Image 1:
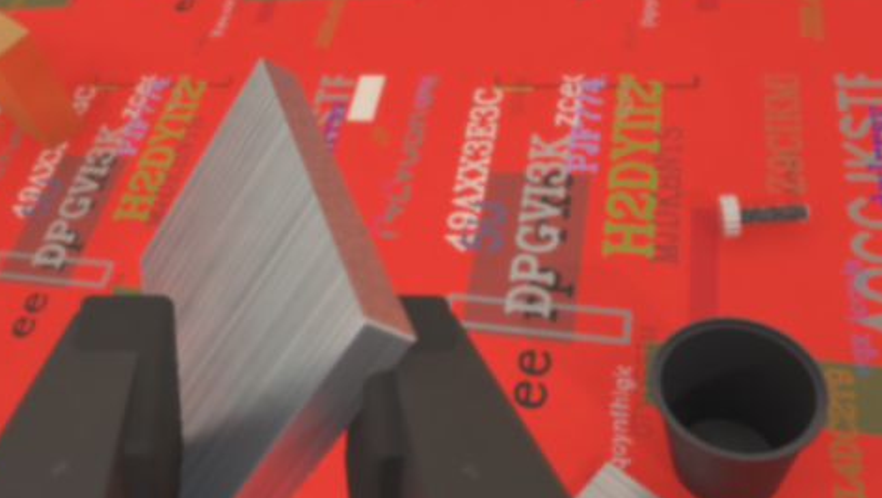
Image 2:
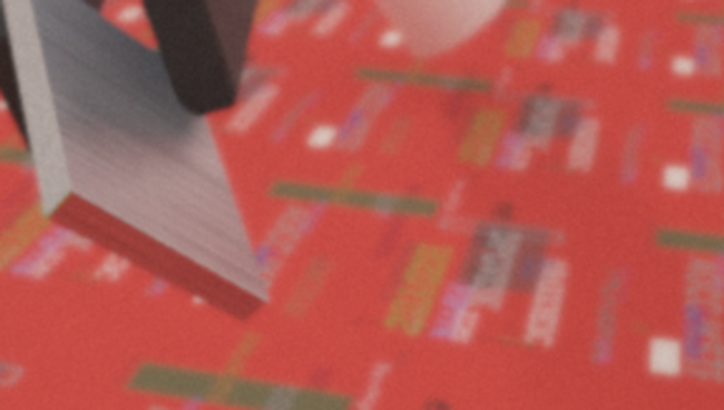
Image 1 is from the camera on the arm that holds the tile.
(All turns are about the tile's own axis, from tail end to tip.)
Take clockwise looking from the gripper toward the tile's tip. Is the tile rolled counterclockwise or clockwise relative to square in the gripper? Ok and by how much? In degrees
Clockwise, 30.7°
